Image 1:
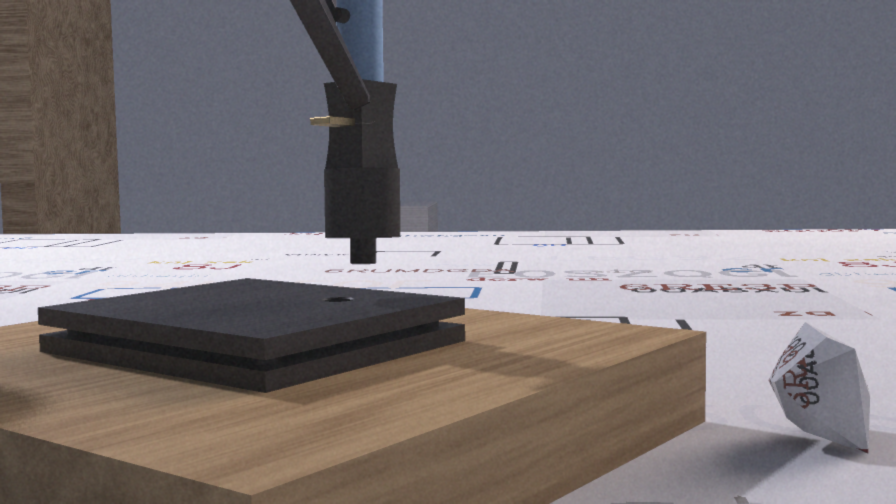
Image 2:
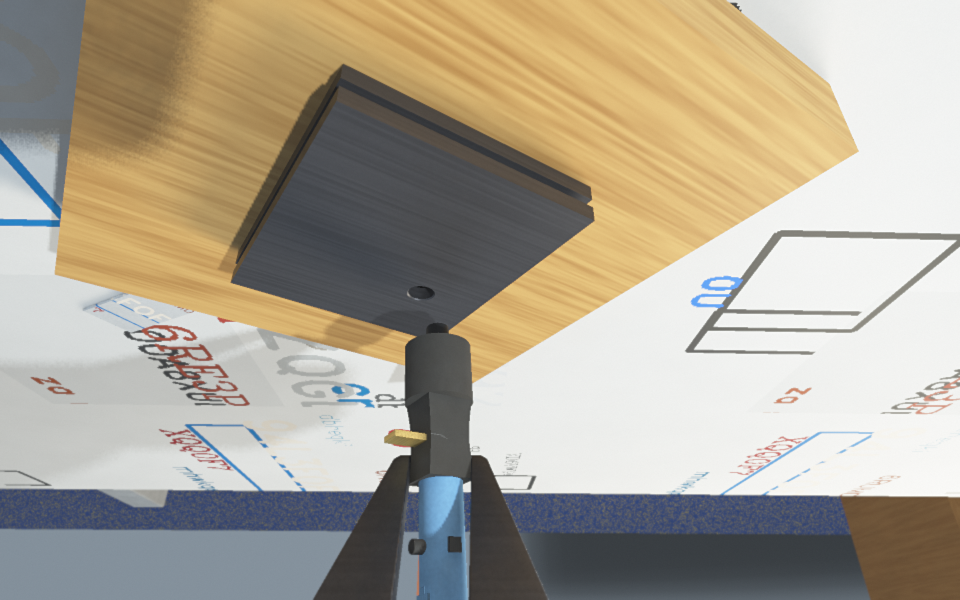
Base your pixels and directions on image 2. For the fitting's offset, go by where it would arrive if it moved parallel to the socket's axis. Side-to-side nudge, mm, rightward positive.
-4 mm
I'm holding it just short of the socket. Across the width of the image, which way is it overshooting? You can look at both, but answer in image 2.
To the right.
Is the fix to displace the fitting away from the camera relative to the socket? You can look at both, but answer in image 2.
No
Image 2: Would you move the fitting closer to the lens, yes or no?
Yes
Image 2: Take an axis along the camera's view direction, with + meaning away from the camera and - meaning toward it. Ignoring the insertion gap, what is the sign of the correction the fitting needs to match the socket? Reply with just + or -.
-
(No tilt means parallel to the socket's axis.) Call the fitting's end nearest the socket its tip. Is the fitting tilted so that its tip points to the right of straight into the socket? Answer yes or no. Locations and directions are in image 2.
no
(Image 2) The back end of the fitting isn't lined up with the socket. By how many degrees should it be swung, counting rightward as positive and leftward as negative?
-3°
